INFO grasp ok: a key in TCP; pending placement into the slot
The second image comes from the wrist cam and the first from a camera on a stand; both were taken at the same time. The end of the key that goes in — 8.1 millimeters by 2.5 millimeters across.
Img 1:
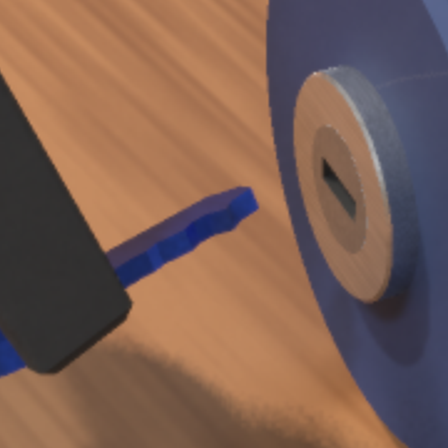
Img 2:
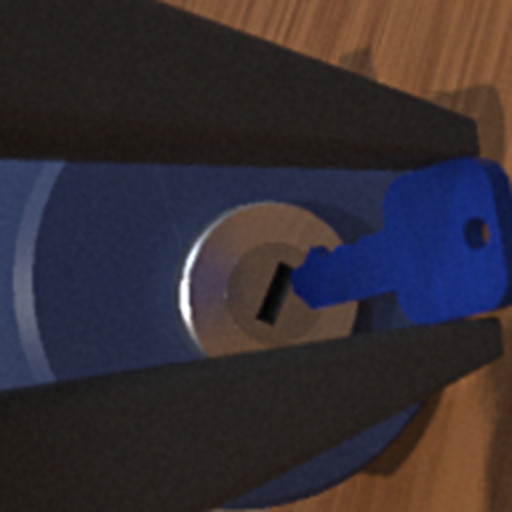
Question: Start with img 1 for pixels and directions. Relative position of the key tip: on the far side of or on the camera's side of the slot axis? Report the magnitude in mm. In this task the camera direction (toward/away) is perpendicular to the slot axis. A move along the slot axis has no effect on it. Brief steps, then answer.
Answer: Img 1: tip at [250, 197], slot at [339, 189]
Img 2: tip at [299, 281], slot at [276, 293]
Let g be the gap along the axis, d the offset away from img 1's camera, and s the offset downward in img 1
s ≈ -1.7 mm
In img 1 it looks 9.3 mm out along the axis: 0.94 g + 0.34 d = 9.3
In img 2 it looks -1.4 mm across the axis (down is positive): 0.97 d - 0.25 s = -1.4
Solving: g = 10.6 mm, d = -1.9 mm
=> 1.9 mm to the camera's side
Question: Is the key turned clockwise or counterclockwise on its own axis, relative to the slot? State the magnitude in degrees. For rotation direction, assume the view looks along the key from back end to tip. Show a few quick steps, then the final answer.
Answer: Across its tip, its midline runs from [246, 186] to [254, 207]
Matched to the slot, that would run from [249, 188] to [251, 205]
So it's rolled about 30° counterclockwise
=> 30 degrees counterclockwise
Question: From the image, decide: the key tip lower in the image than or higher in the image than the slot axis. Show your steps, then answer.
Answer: Tip at [250, 197], slot at [339, 189]
Gap along the axis ≈ 10.5 mm
Pushed straight in, it lands at [341, 172]
Its miss has a component of 15.9 px up in the image
Scale that way ≈ 9.39 px/mm
Offset = 15.9 / 9.39 = 1.7 mm
=> Higher
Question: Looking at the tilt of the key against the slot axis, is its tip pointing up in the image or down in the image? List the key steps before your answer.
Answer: Tip at [250, 197]
10 mm back along its center line: [172, 239]
If it were straight, that would be at [162, 220]
The difference has a component of 21.0 px down in the image
At about 9.57 px/mm, that's 21.0 / 9.57 = 2.2 mm
Its back end leans asin(2.2 / 10) = 13° that way, so its tip points up in the image
=> Up
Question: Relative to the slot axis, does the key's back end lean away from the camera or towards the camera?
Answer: Towards
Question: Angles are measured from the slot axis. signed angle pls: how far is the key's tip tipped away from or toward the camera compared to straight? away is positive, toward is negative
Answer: +5°
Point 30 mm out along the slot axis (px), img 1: [78, 260]
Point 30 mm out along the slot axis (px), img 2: [395, 287]
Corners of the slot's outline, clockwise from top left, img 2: [279, 260], [297, 269], [273, 326], [254, 318]
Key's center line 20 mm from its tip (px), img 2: [406, 254]
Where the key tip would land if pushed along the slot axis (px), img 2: [261, 284]
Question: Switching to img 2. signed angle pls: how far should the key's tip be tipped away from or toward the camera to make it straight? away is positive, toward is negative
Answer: +11°
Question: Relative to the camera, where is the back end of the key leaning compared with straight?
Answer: Away from the camera
